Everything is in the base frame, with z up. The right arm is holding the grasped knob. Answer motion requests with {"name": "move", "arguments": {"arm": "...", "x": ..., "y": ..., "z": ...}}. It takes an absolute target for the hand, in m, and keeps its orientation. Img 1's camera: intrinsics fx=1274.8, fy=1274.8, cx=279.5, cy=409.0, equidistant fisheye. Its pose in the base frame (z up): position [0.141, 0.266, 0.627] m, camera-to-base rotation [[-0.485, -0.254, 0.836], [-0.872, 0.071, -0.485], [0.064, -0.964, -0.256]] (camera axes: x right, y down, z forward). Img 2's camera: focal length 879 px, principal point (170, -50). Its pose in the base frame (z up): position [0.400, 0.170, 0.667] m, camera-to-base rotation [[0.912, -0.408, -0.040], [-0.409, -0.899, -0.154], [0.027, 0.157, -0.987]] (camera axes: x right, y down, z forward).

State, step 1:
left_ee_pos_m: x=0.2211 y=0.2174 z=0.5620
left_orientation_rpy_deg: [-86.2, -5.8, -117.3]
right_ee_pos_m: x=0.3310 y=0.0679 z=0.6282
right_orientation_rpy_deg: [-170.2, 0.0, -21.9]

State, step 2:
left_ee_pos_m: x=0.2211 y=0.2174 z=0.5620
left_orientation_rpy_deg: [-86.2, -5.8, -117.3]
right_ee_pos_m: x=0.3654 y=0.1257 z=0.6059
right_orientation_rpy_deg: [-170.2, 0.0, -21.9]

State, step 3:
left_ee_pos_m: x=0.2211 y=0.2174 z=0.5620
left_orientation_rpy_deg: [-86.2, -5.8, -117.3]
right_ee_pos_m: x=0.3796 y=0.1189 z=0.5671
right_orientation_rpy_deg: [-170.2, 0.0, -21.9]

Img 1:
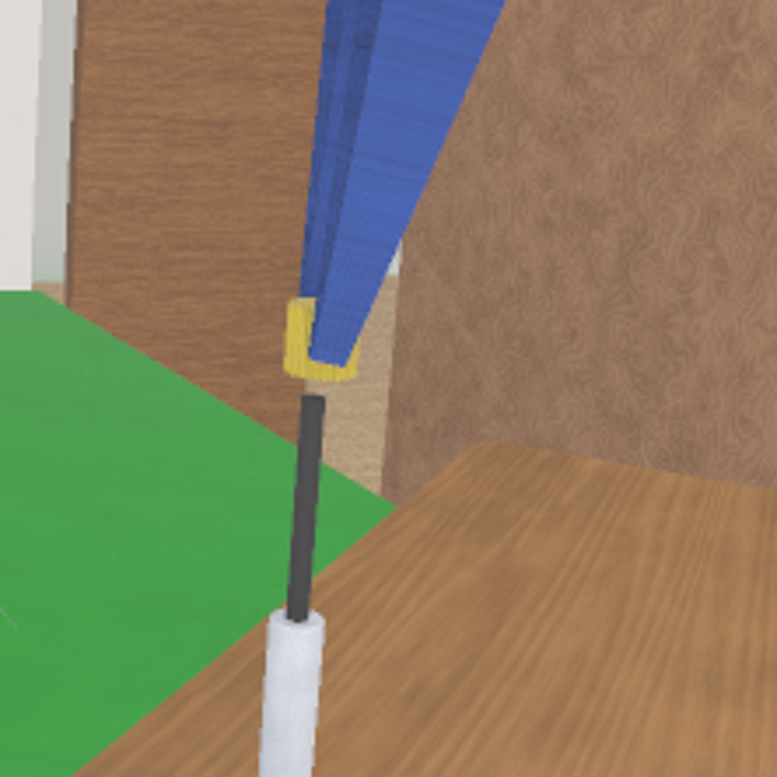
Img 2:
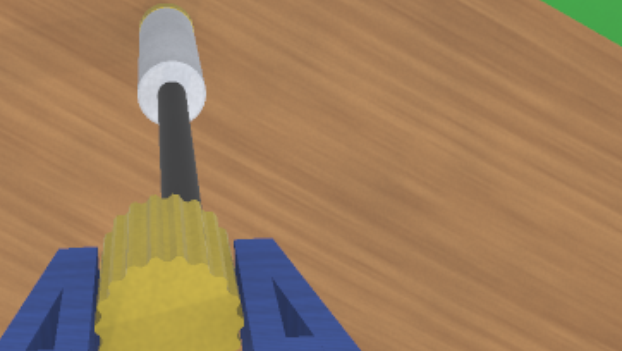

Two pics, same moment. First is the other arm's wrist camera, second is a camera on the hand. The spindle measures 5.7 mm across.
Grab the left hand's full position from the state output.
x=0.2211 y=0.2174 z=0.5620
